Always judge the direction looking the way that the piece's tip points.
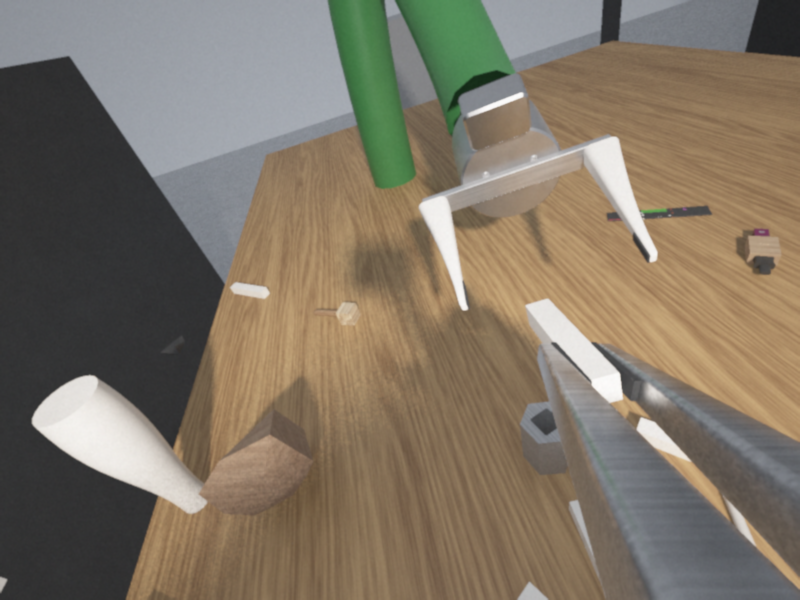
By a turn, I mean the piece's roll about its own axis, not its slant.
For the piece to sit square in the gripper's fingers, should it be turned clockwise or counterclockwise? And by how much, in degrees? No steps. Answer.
clockwise, 18.2°

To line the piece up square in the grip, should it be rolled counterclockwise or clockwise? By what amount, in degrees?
clockwise, 18.2°
